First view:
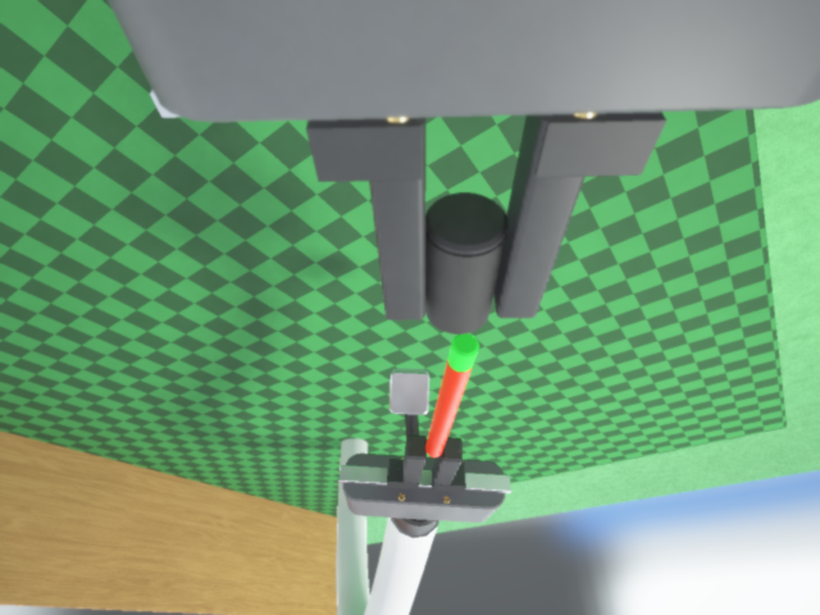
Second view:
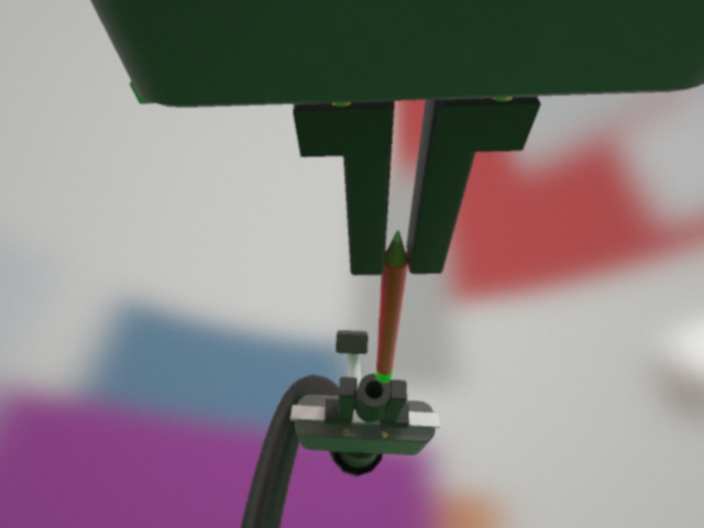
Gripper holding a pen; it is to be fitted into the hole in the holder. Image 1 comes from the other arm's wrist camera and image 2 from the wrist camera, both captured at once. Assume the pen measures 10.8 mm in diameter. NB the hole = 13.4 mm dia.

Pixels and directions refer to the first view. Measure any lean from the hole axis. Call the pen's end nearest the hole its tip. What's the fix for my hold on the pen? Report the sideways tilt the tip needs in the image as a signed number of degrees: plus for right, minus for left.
-4°
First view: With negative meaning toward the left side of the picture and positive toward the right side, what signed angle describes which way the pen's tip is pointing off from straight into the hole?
+4°
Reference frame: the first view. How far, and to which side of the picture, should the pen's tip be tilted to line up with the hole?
4° to the left
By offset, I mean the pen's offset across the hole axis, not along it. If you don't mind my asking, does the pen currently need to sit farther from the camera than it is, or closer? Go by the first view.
farther
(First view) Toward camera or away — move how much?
2.0 mm away from the camera.
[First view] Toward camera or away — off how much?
2.0 mm toward the camera.
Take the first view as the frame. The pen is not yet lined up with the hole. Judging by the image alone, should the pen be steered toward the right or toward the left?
Toward the left
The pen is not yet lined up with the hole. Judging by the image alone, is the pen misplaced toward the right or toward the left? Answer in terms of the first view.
Toward the right
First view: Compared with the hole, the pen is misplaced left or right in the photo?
Right
